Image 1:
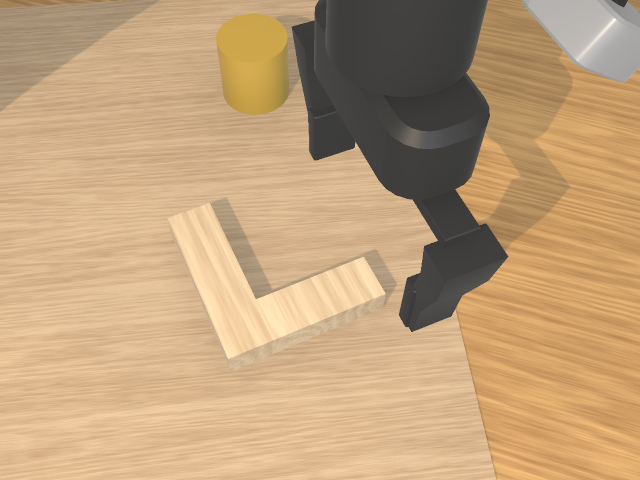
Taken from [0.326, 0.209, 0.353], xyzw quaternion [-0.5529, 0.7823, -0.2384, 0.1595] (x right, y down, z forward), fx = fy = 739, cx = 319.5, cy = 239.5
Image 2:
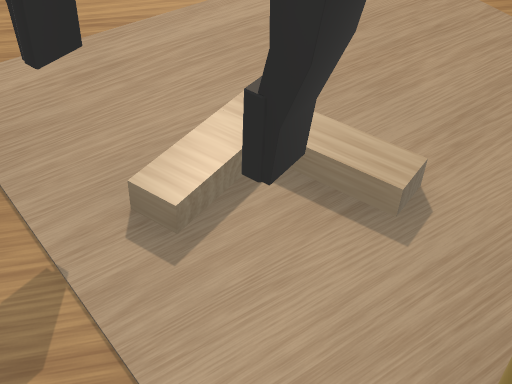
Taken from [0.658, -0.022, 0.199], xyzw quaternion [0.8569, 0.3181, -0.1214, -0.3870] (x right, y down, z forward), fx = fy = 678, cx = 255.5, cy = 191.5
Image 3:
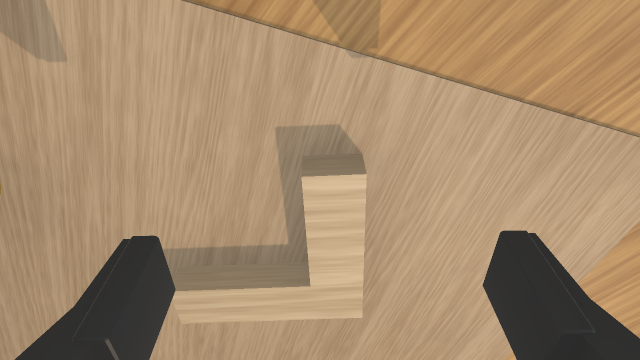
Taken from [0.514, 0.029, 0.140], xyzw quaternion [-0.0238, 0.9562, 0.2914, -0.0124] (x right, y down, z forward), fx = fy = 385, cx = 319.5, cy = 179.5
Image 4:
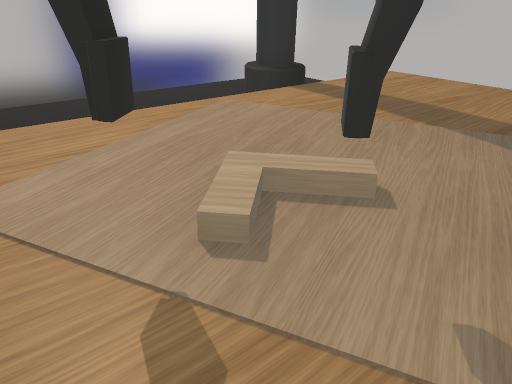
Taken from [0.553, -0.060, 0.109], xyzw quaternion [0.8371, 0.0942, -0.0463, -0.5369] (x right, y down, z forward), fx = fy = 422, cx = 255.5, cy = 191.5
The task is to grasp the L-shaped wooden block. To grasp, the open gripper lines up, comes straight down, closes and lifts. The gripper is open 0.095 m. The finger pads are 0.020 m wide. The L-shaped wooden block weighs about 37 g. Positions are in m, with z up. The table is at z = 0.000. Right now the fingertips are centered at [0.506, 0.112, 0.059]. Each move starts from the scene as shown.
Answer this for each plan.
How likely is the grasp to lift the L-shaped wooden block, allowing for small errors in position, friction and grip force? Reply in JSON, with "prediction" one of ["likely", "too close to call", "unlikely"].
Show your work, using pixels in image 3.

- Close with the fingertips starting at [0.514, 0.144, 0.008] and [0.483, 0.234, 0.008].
Open fingertips: [304, 228] and [351, 346]
Their height above the table: 0.008 m
Way in: a finger hits the L-shaped wooden block at [305, 226].
Answer: {"prediction": "unlikely"}

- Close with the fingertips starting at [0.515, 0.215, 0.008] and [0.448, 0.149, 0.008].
Open fingertips: [297, 325] and [445, 240]
Their height above the table: 0.008 m
Way in: clear.
The fingers overlap it by 0.008 m from their tips.
They meet a corner or a slope.
That's too steep for friction to hold.
Answer: {"prediction": "unlikely"}

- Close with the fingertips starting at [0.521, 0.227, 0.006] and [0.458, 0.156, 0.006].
Open fingertips: [287, 336] and [420, 249]
Their height above the table: 0.006 m
Way in: clear.
The fingers overlap it by 0.009 m from their tips.
They meet a corner or a slope.
That's too steep for friction to hold.
Answer: {"prediction": "unlikely"}

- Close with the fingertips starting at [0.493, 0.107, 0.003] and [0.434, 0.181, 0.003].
Open fingertips: [356, 153] and [453, 281]
Their height above the table: 0.003 m
Way in: a finger hits the L-shaped wooden block at [328, 175].
Answer: {"prediction": "unlikely"}
